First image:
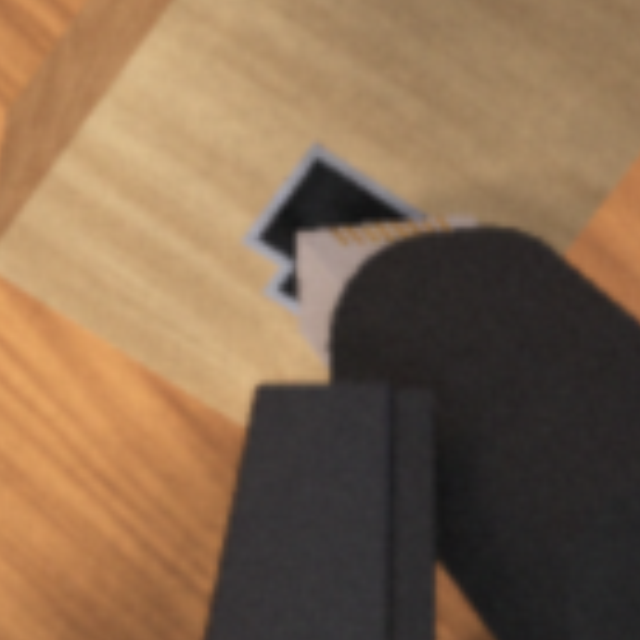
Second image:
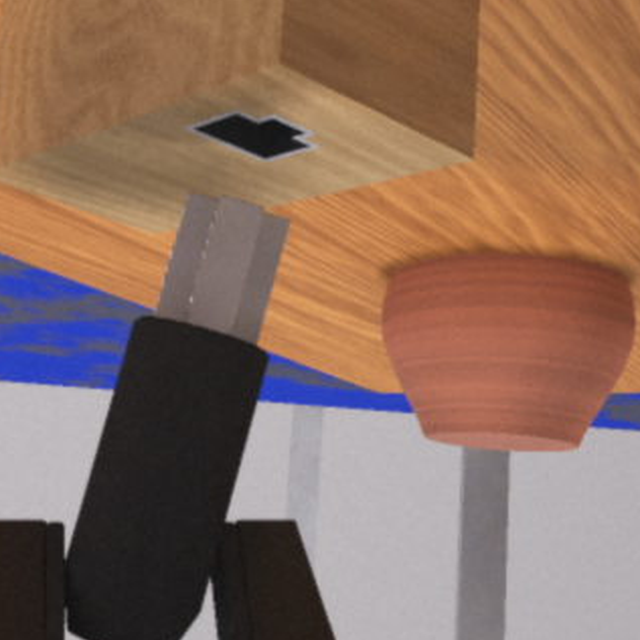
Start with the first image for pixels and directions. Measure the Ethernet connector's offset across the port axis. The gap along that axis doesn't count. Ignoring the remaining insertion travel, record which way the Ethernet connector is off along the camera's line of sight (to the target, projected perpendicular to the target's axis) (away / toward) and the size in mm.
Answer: Toward, 1.1 mm

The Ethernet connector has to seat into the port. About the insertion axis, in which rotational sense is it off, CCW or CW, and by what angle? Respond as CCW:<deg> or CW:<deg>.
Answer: CCW:37

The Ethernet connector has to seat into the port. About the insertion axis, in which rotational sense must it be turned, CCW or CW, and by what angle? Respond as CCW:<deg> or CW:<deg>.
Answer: CW:37

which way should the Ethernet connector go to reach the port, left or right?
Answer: left

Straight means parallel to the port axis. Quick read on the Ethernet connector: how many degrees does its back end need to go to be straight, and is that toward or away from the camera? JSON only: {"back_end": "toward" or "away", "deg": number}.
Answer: {"back_end": "away", "deg": 2}

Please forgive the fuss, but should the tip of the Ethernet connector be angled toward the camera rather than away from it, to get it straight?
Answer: Yes

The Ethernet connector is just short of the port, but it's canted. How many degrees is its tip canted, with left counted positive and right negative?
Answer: +11°

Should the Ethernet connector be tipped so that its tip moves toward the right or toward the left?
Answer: Its tip should move toward the right.
